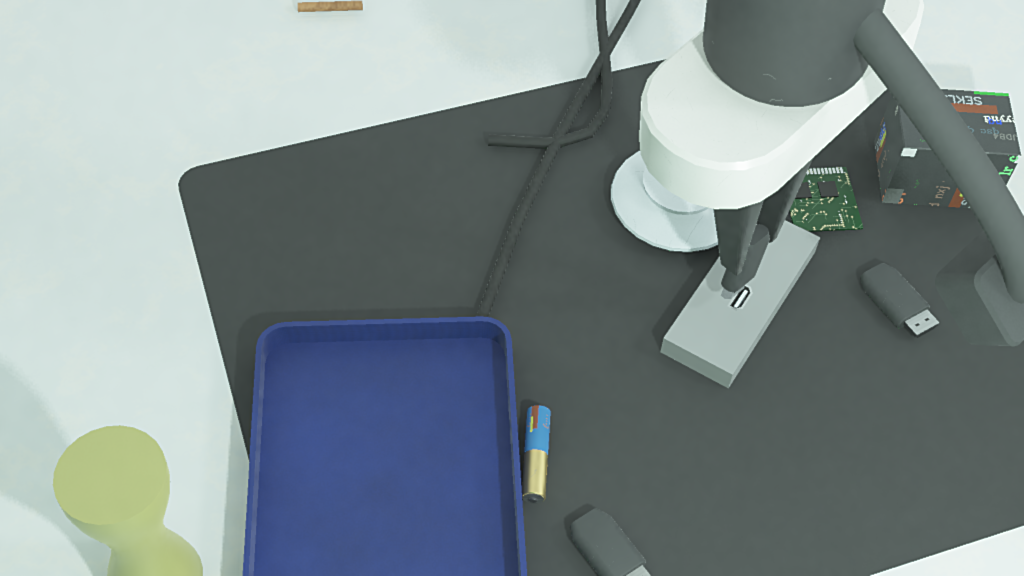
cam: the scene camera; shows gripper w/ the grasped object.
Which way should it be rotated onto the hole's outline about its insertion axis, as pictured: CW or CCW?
CCW
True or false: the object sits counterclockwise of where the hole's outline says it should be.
False.
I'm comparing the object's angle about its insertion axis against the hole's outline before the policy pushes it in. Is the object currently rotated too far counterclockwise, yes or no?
No.
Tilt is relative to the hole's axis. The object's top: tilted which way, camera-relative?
Away from the camera.
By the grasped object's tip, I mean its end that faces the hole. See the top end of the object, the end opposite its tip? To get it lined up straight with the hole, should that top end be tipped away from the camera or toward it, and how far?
Toward the camera, 5 degrees.
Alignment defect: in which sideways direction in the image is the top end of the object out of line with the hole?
Right
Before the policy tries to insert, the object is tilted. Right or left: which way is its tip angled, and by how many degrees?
Left, 3 degrees
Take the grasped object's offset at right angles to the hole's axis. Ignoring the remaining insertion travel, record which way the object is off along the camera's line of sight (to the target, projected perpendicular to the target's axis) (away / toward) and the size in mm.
Toward, 6 mm
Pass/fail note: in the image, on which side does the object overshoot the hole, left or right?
Left
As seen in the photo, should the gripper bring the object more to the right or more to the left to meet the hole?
It should bring it more to the right.
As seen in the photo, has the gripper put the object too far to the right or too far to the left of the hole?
It has put it too far to the left.
